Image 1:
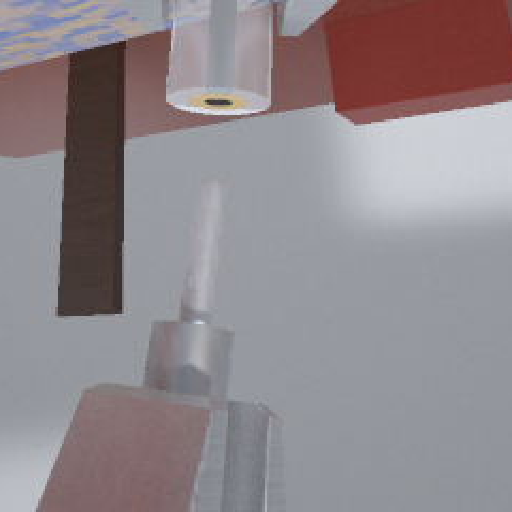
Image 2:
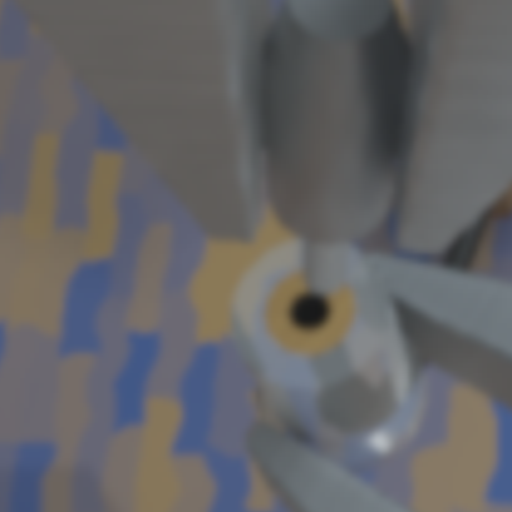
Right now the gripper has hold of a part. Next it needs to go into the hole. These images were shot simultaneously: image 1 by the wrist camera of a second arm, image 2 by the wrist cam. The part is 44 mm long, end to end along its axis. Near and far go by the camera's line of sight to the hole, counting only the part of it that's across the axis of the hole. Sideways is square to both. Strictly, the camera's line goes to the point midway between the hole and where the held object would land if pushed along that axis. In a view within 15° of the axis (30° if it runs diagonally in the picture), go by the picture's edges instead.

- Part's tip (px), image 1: (213, 183)
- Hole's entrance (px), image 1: (218, 102)
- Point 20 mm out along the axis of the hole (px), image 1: (210, 241)
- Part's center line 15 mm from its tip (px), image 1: (197, 301)
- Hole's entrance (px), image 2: (310, 311)
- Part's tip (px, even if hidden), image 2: (324, 276)
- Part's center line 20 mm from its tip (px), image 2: (330, 175)
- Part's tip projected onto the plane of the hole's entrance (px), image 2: (342, 328)
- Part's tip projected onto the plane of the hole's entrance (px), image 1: (218, 95)

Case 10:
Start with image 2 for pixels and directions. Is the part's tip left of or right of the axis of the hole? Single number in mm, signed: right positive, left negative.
+2

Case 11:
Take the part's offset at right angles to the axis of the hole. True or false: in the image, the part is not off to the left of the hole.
True

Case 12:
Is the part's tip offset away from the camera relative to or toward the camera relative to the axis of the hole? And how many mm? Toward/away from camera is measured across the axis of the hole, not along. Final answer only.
3 mm toward

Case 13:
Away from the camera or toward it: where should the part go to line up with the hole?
Away from it

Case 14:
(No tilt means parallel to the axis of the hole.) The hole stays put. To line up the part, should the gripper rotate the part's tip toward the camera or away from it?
Rotate the tip 4° toward the camera.

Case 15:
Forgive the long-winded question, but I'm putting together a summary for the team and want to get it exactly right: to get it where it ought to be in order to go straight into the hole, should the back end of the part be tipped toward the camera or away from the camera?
Away

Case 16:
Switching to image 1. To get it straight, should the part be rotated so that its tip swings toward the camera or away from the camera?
Toward the camera

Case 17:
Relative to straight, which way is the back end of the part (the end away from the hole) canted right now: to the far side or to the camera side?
Camera side
